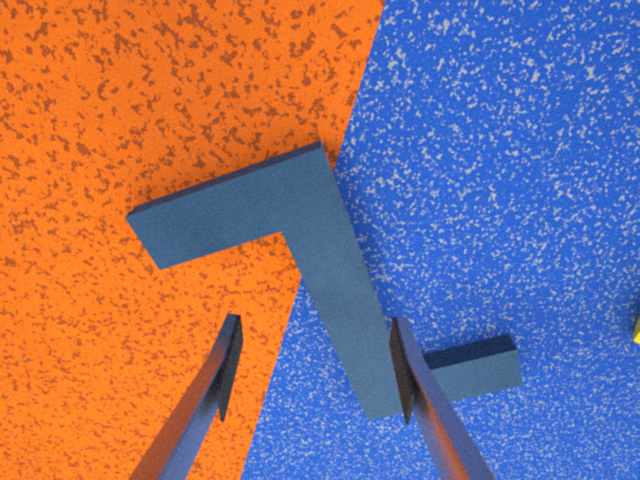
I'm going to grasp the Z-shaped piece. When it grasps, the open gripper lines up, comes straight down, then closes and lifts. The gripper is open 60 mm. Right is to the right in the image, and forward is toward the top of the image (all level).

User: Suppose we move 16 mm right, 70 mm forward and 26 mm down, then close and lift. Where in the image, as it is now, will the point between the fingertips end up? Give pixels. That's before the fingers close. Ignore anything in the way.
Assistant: (358, 140)

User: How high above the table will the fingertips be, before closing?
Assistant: 9 mm

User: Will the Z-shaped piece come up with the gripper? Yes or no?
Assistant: No

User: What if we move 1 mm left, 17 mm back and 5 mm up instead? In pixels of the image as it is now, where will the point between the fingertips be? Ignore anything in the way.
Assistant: (314, 368)

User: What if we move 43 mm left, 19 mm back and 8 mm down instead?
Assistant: (220, 349)

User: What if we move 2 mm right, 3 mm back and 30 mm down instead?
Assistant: (320, 292)

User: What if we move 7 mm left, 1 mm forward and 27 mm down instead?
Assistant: (301, 288)
